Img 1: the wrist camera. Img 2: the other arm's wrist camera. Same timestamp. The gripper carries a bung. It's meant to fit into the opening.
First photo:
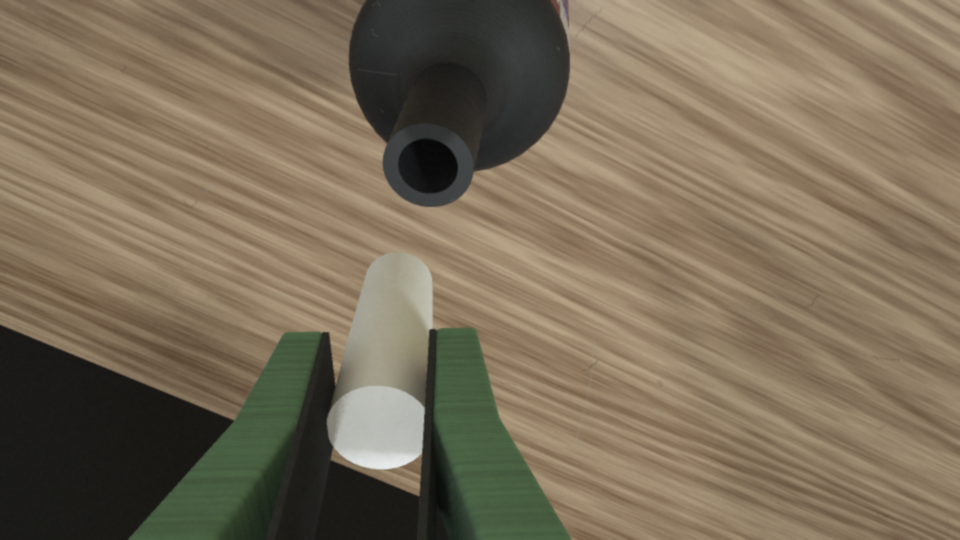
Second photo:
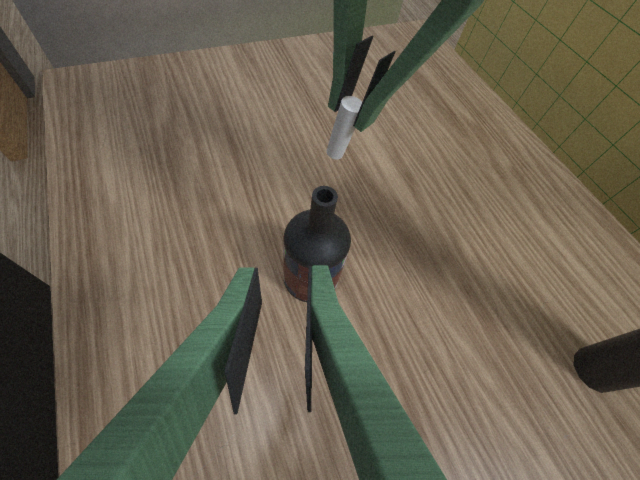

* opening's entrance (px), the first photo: (427, 166)
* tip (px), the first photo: (398, 282)
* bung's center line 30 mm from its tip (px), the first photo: (382, 402)
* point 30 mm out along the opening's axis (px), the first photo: (403, 245)
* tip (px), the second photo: (334, 152)
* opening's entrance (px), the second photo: (324, 195)
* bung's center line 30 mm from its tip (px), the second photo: (350, 111)
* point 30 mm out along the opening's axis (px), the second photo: (330, 165)
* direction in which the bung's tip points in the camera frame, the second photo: [-0.23, 0.49, 0.84]
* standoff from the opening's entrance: 41.6 mm
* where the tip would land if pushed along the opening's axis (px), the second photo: (326, 196)
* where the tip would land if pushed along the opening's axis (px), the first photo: (433, 164)

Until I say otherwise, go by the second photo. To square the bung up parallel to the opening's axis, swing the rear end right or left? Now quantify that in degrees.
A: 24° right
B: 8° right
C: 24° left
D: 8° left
D

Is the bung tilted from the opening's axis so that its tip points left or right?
left

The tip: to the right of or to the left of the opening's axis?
right
